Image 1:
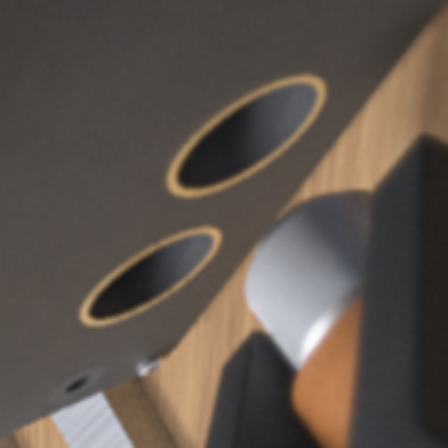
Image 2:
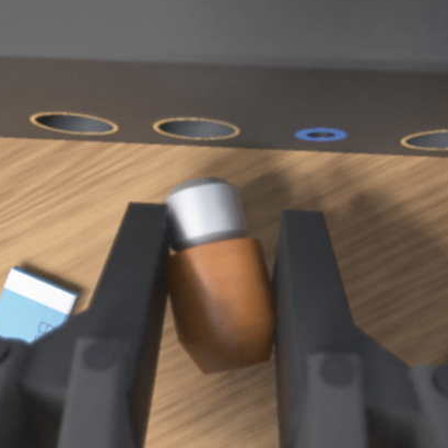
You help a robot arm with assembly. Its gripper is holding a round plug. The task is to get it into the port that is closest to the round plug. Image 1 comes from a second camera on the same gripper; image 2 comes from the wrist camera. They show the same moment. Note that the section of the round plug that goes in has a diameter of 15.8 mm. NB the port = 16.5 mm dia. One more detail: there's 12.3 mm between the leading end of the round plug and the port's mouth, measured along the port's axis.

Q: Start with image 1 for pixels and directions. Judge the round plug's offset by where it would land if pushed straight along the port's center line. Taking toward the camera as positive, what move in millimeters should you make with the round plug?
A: -2 mm
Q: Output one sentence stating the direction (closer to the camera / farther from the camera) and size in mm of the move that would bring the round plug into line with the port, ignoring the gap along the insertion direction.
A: Move it 2 mm farther from the camera.
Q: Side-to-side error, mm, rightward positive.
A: -1 mm
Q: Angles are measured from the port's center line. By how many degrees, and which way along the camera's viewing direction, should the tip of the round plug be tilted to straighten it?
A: 18° toward the camera
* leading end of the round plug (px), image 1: (305, 238)
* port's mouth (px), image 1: (248, 137)
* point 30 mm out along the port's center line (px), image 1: (425, 388)
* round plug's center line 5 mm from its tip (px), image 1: (334, 274)
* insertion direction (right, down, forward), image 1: [-0.57, -0.80, 0.20]
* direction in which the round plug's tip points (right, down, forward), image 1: [-0.57, -0.67, 0.48]
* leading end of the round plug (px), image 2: (197, 186)
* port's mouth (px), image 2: (196, 129)
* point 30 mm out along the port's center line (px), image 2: (188, 272)
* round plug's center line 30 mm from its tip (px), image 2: (228, 331)
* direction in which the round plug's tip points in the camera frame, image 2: [-0.20, -0.96, 0.19]
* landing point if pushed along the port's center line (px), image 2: (200, 126)
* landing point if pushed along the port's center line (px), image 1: (233, 136)
